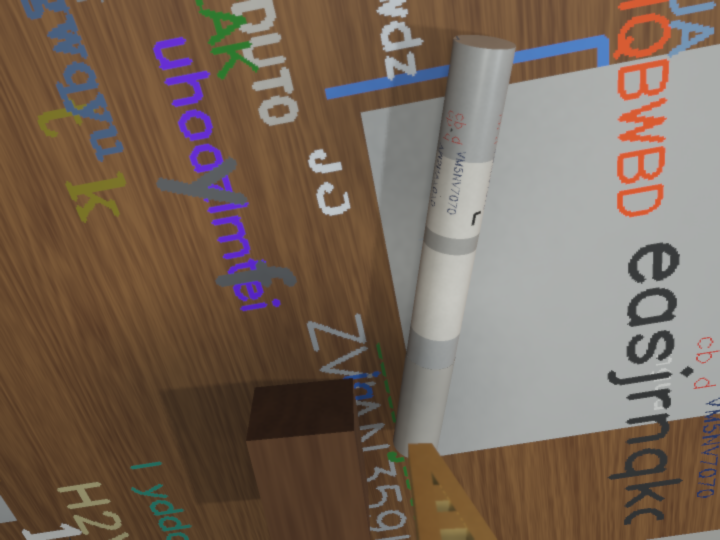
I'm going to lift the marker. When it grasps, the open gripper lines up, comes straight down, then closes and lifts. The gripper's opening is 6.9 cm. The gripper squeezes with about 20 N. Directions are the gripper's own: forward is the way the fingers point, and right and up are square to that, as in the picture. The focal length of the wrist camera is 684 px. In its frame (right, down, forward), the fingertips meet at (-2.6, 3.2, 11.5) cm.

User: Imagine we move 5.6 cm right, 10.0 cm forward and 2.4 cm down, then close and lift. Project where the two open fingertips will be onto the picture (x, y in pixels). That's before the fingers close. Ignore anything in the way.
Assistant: (337, 273) and (558, 262)

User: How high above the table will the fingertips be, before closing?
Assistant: 0.4 cm

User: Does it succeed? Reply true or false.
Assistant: true

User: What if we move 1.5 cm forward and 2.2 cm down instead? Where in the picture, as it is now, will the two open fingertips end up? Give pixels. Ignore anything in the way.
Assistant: (62, 490) and (401, 474)

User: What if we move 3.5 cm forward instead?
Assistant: (69, 344) and (393, 329)

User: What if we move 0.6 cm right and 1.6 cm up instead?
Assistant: (5, 396) and (448, 376)

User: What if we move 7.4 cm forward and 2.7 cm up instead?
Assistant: (97, 156) and (383, 143)
